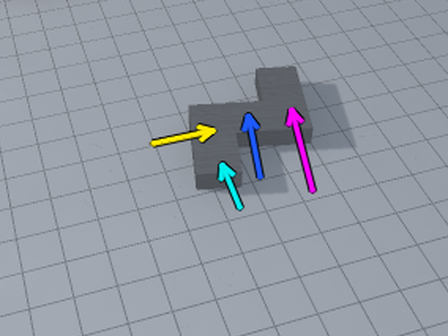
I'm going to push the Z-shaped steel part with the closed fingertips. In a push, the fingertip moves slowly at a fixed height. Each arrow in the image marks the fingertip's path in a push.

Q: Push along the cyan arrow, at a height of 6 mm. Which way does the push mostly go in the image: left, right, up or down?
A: up

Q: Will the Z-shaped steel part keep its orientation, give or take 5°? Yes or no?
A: No
